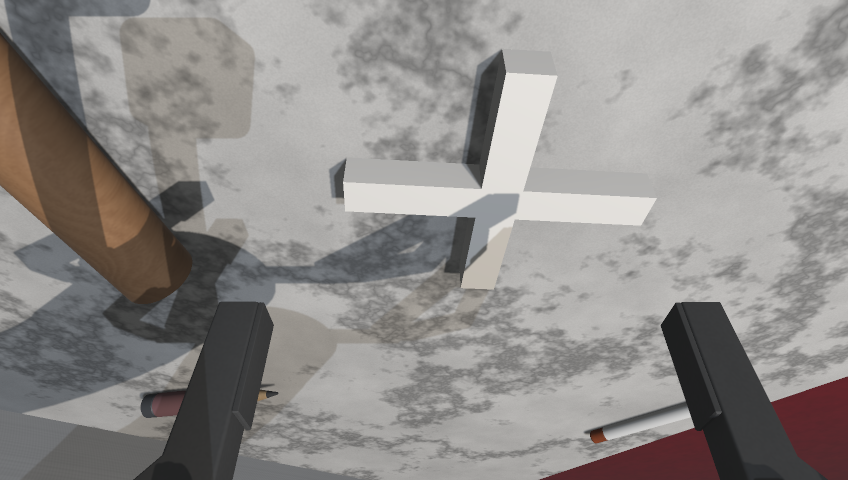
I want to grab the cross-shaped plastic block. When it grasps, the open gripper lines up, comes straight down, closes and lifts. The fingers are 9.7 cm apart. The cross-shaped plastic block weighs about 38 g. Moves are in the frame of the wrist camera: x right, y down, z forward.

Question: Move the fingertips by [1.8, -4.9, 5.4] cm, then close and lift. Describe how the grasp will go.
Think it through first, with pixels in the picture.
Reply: Open fingertips: [368, 152] and [646, 152]
Their height above the table: 0.8 cm
Way in: clear.
The fingers overlap it by 0.6 cm from their tips.
Width at the pads: 1.5 cm
Once gripped, the pads press on it head-on.
Weight: about 38 g
Center of mass: [497, 192], 2.1 cm horizontally from the middle of where it's gripped
The pads can hold that.
Answer: It's held firmly, and lifts cleanly.

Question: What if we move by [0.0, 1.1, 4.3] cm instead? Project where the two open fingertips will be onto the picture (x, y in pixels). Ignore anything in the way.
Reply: [308, 327] and [605, 327]

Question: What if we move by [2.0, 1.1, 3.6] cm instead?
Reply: [368, 330] and [678, 330]

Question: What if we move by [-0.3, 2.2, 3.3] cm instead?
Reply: [292, 370] and [606, 370]

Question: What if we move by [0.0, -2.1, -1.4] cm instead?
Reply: [250, 225] and [696, 225]
